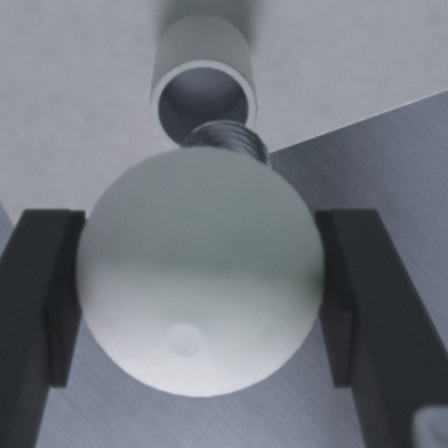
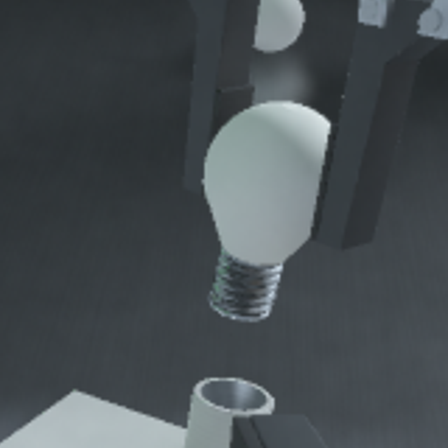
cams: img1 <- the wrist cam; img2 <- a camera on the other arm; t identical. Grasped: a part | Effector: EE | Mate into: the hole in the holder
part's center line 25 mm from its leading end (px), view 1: [209, 227]
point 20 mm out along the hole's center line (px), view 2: [246, 328]
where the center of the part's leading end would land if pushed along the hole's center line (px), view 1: [221, 109]
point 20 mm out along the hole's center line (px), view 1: [203, 151]
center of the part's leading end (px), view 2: [238, 306]
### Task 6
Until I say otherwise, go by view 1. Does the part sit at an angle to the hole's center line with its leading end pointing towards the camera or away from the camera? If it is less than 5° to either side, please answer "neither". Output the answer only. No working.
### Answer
neither
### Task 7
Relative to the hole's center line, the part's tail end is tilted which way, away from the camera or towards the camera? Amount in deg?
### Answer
1° towards
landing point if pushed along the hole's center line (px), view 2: [223, 389]
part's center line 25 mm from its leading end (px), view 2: [262, 221]
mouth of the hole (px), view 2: [233, 395]
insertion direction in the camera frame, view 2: [-0.07, 0.89, 0.46]
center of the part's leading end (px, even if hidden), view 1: [224, 162]
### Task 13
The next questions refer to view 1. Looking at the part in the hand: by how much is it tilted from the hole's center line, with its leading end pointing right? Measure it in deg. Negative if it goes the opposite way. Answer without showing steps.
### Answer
+7
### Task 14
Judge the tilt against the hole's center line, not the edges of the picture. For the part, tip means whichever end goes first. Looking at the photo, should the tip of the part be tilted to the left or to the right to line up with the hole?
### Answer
To the left.
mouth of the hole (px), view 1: [203, 110]
